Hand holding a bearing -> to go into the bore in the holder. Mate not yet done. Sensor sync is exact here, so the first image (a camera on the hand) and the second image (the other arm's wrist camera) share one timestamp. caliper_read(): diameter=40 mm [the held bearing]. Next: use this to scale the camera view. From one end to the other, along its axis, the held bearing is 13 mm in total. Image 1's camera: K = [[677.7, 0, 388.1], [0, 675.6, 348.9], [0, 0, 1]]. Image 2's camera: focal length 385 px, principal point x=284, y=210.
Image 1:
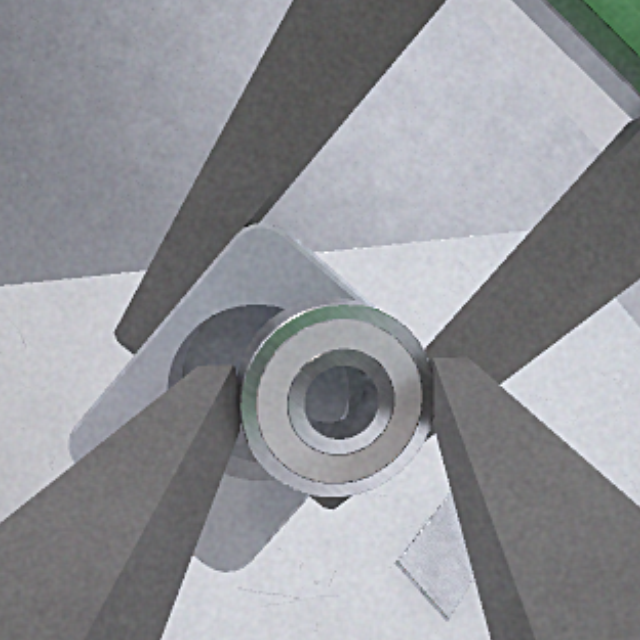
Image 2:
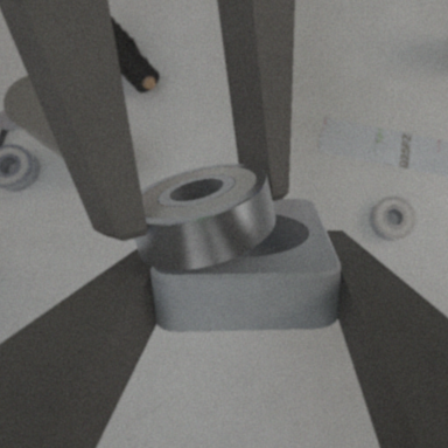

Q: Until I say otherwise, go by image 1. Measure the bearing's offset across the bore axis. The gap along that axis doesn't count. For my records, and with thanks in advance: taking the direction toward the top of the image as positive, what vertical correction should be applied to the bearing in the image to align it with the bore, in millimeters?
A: -2.3 mm
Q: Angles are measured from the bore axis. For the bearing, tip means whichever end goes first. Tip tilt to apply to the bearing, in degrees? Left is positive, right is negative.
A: -13°
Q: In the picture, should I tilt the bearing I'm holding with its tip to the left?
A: No
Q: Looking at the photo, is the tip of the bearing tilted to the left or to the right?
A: To the left.
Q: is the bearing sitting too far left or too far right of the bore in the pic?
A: too far right
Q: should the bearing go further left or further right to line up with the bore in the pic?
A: further left
